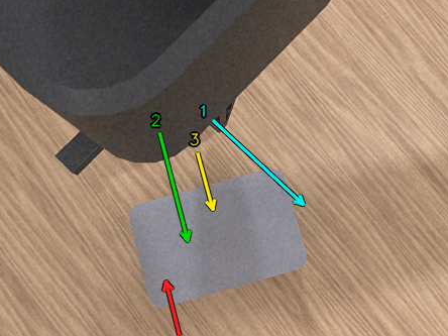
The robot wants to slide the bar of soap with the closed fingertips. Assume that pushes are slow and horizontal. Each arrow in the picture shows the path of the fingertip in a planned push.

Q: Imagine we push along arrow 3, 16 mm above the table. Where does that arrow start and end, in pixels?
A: From (197, 153) to (212, 209)

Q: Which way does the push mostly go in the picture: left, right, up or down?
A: down

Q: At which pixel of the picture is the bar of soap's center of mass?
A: (218, 236)

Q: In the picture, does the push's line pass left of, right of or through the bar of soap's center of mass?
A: Through it

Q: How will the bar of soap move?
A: It slides along with almost no turn.
